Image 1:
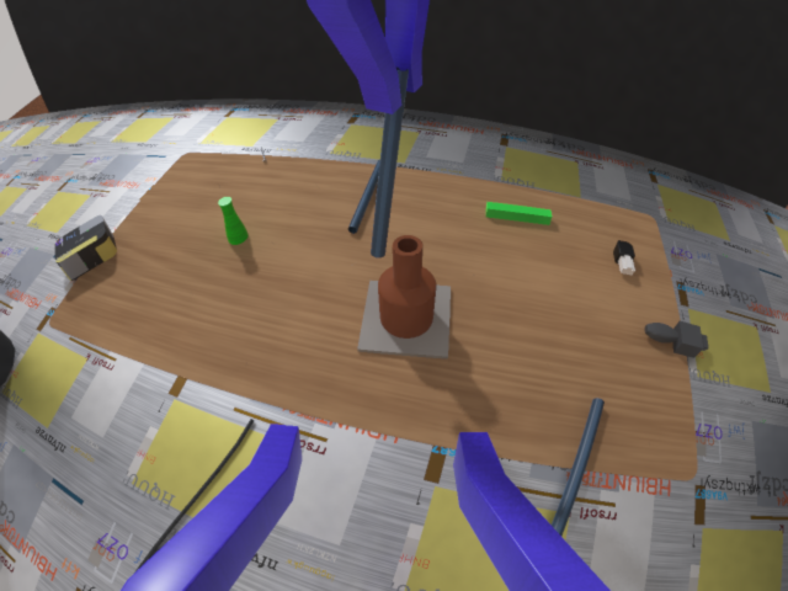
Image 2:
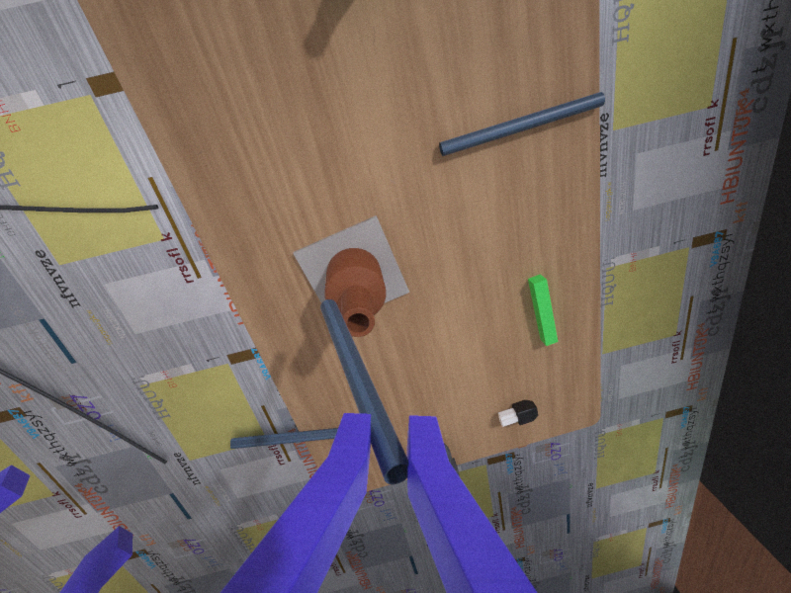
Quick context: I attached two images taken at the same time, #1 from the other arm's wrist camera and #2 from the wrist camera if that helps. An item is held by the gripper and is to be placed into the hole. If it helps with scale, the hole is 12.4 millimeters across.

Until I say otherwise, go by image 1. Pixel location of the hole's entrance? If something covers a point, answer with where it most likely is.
[407, 245]
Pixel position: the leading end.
[377, 253]
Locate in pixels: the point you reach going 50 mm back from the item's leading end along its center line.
[386, 176]
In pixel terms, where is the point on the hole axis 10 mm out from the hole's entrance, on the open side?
[407, 233]
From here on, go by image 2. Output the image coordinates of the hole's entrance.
[358, 323]
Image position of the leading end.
[328, 306]
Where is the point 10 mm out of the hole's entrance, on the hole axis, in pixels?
[359, 332]
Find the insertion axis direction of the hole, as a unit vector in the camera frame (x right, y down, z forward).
[-0.13, -0.43, 0.89]
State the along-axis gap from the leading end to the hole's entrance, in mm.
1 mm
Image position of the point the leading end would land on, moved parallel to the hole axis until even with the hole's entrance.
[328, 305]
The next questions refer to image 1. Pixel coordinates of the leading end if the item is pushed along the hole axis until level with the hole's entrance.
[378, 254]
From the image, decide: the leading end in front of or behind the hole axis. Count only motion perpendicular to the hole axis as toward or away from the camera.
in front
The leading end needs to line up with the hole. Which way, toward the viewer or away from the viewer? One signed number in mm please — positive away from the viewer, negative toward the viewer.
7
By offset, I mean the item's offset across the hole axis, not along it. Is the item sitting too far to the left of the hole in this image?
Yes
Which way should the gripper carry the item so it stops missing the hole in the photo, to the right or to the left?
It should carry it to the right.
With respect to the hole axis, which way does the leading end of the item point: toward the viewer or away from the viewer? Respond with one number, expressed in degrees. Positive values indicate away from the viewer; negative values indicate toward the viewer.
-9.9
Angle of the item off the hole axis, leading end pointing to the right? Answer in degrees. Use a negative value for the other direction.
-7.5
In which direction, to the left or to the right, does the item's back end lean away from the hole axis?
right
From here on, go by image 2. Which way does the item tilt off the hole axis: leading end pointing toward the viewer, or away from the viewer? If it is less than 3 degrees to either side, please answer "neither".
neither
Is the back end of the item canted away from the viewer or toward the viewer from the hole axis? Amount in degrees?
away, 1.3 degrees
